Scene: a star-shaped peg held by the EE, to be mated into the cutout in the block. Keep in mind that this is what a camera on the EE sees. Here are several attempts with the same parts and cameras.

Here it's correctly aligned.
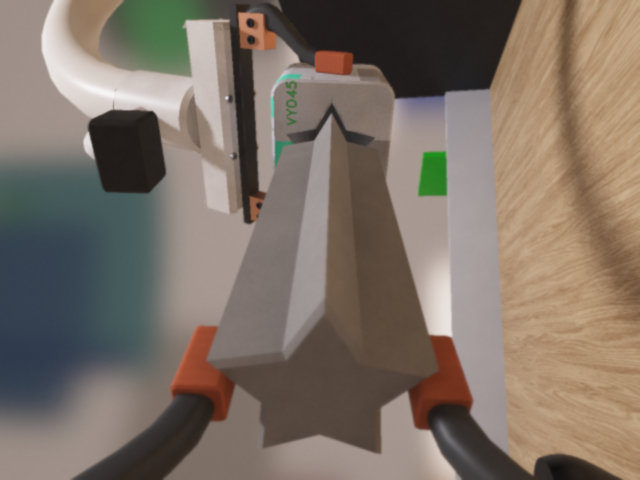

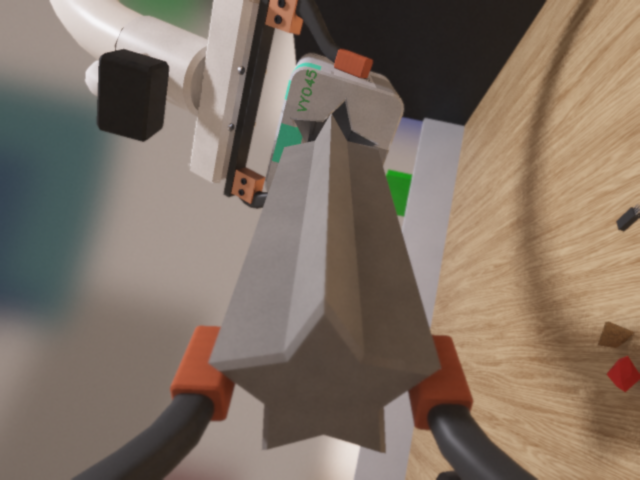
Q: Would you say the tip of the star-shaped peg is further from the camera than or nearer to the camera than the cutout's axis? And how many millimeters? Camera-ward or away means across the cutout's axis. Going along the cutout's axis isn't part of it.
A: 0 mm
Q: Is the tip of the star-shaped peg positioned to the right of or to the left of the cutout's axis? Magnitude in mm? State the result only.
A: 0 mm
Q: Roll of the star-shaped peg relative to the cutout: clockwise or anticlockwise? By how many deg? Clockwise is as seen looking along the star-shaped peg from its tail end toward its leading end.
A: Anticlockwise, 16.2°
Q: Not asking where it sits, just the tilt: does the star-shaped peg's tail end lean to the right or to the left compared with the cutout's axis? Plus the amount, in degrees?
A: 0.0°
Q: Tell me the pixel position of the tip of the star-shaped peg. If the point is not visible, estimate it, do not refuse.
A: (330, 161)
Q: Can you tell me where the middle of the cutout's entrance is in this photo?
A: (331, 145)
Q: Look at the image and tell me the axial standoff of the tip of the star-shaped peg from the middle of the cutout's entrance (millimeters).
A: 25 mm

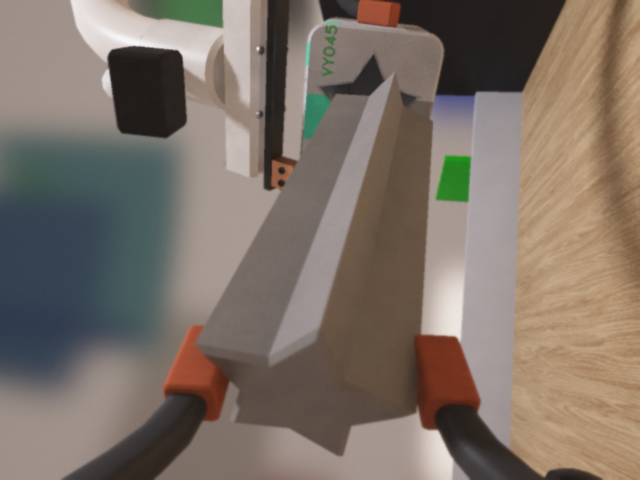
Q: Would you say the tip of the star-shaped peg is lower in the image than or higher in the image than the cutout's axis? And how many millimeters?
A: Lower, 3 mm
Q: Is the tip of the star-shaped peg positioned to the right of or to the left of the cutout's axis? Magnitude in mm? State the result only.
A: Right, 6 mm
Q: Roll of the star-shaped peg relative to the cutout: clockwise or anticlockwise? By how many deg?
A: Clockwise, 7.4°
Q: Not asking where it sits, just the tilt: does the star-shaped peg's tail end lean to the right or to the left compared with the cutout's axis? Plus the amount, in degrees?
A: Left, 7.4°
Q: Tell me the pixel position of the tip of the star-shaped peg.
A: (380, 121)
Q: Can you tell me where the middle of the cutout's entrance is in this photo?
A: (366, 108)
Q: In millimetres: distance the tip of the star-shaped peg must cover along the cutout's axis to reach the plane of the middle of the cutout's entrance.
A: Unclear from nearly end-on: probably 2 to 24 mm. A look from the side would settle it.

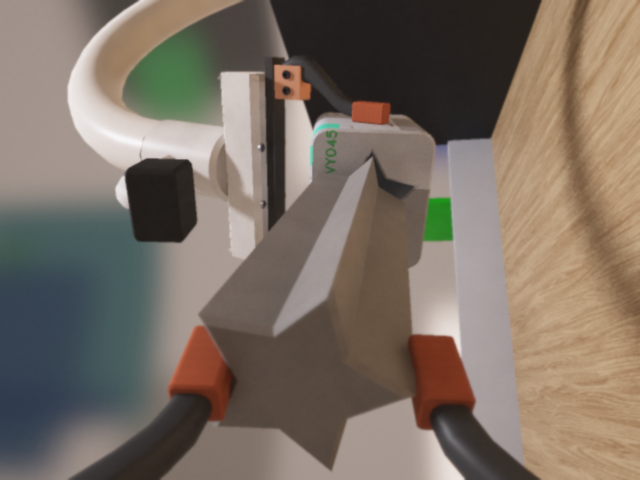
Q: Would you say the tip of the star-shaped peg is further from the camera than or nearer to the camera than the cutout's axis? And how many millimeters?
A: Nearer, 2 mm
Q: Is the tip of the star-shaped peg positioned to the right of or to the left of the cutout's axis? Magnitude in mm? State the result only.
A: Left, 5 mm
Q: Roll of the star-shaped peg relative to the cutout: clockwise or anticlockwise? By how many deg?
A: Clockwise, 15.7°
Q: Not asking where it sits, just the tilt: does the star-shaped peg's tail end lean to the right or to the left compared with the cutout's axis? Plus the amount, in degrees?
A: Left, 7.1°
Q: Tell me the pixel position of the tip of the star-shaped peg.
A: (357, 200)
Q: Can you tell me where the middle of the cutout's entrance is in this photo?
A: (368, 199)
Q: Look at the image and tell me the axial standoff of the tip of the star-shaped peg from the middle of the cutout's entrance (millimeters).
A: 3 mm

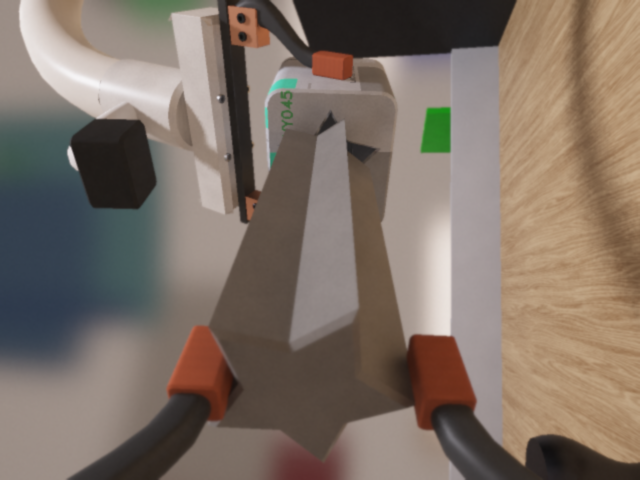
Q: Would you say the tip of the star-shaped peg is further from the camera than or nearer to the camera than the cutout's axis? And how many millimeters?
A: Nearer, 1 mm
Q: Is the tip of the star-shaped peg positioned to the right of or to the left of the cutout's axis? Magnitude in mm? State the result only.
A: Left, 3 mm
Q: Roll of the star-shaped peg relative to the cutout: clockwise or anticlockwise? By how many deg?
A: Clockwise, 24.2°
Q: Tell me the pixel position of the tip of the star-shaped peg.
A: (322, 161)
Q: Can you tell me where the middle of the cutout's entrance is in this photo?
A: (328, 162)
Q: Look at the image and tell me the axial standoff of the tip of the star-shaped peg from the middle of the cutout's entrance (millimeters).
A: 2 mm
